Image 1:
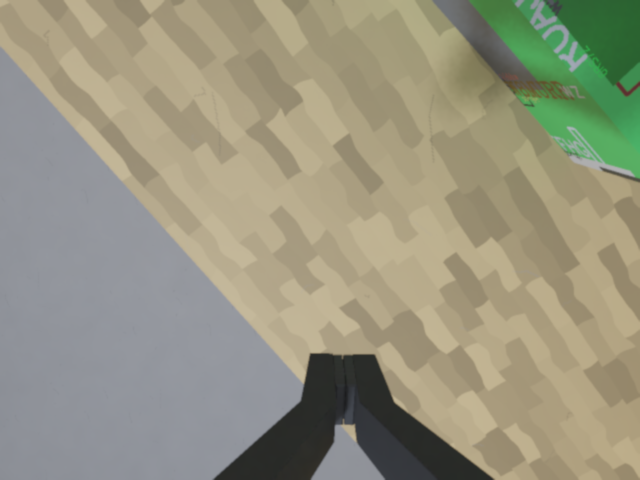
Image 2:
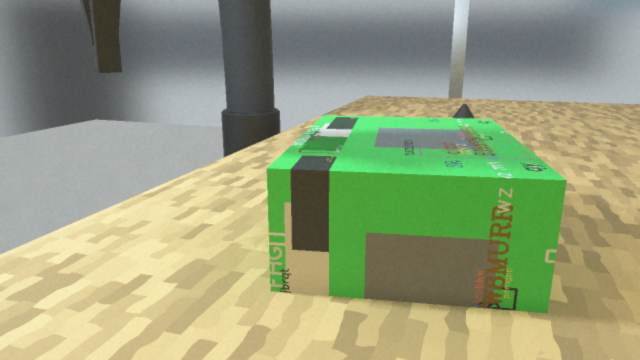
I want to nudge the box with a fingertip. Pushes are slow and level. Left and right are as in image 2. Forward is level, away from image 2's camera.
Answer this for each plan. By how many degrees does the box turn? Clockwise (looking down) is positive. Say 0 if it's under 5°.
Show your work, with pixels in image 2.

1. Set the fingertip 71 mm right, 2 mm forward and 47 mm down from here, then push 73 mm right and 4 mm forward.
Center of mass: [404, 186]
Path: [238, 152] to [359, 150]
The line of the push goes through the center of mass.
That leaves almost no lever to turn it.
Answer: 0
